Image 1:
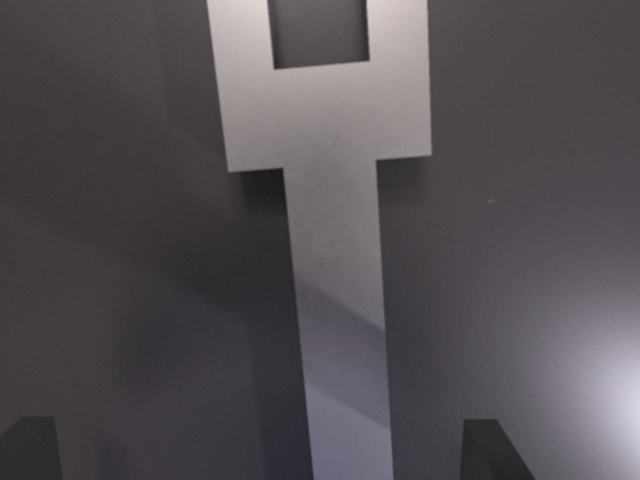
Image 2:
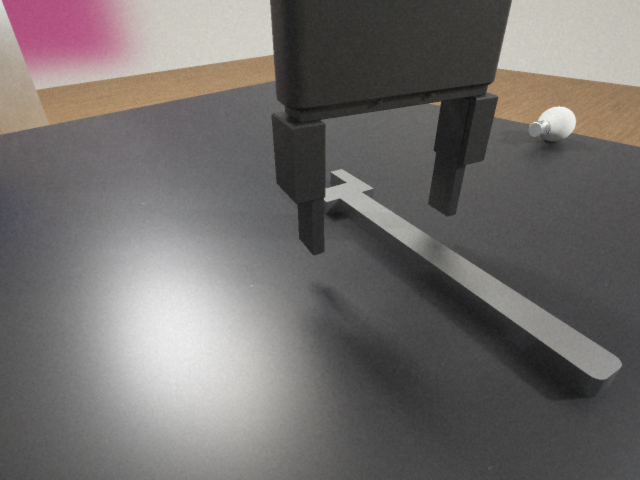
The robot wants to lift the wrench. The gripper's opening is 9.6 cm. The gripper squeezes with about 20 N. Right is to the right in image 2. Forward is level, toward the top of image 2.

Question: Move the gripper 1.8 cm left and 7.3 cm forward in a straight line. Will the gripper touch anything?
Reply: No
